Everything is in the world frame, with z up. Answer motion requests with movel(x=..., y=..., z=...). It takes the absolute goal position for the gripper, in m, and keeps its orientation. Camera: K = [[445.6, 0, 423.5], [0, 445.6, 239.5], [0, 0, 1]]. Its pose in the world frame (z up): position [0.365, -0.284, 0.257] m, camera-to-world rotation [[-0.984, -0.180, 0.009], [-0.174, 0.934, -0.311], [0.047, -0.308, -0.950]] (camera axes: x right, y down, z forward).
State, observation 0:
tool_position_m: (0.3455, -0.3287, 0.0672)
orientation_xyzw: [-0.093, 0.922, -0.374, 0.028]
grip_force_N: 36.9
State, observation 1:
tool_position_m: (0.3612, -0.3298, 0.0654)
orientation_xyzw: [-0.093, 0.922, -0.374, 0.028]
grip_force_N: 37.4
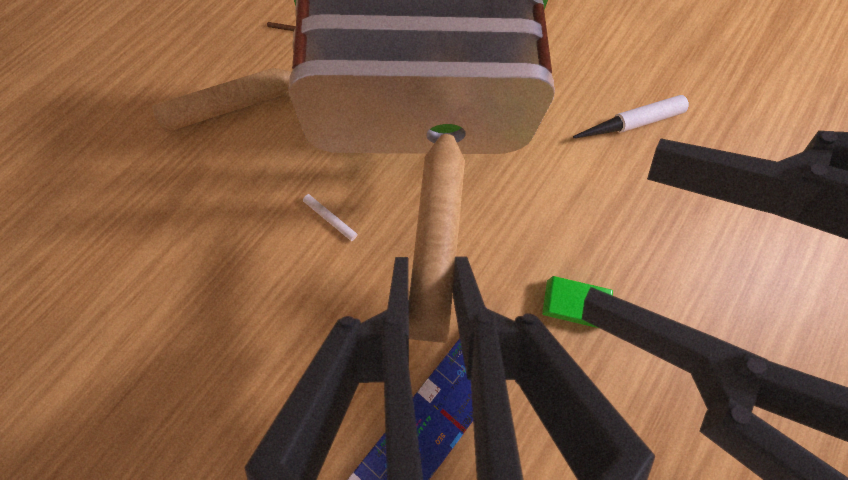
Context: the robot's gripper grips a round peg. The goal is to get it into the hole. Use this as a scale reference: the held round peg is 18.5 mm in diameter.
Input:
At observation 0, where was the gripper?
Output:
(0.3455, -0.3287, 0.0672)
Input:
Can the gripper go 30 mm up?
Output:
movel(x=0.3612, y=-0.3298, z=0.0954)
